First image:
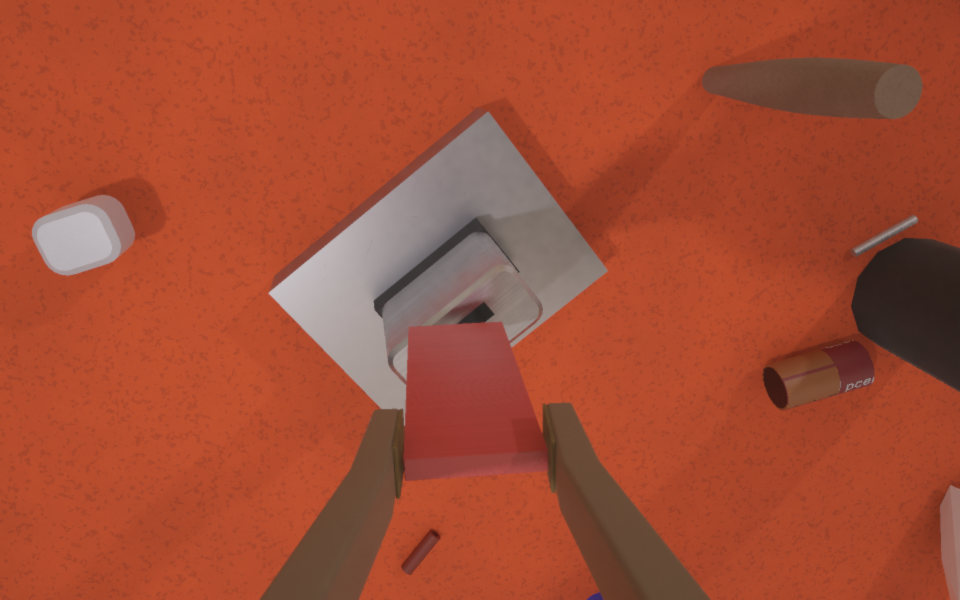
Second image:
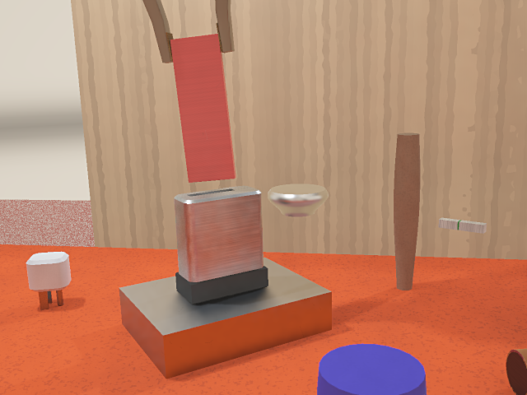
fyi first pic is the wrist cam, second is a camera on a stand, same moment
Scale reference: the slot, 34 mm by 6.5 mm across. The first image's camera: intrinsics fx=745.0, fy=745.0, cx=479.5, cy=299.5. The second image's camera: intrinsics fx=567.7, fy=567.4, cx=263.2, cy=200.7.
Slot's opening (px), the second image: (211, 192)
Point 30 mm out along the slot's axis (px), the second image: (209, 149)
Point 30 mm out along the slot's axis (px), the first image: (464, 369)
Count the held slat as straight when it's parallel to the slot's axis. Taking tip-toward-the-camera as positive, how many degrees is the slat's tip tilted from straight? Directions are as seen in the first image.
-3 degrees
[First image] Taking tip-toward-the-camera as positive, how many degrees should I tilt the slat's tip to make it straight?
3 degrees
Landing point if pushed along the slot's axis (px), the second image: (212, 191)
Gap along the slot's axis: 7.6 mm
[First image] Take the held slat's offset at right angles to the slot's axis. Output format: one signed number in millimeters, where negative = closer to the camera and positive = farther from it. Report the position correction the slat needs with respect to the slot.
4.9
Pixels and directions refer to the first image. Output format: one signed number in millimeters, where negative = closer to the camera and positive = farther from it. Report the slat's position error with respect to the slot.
-4.9
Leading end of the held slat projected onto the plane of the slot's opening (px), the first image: (453, 323)
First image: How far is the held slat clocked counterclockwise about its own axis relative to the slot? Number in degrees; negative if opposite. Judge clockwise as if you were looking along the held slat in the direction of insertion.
-36
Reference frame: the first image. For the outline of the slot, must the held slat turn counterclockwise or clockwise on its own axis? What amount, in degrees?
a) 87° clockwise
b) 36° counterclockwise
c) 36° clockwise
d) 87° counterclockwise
b
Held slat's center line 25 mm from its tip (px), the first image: (459, 355)
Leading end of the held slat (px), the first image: (455, 331)
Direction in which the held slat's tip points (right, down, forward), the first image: [-0.08, -0.28, 0.96]
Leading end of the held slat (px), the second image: (212, 180)
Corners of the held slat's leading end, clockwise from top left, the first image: (408, 326), (502, 321), (502, 335), (409, 340)
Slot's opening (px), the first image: (453, 337)
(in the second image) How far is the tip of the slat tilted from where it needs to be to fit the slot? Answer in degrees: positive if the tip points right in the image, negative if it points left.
+4°
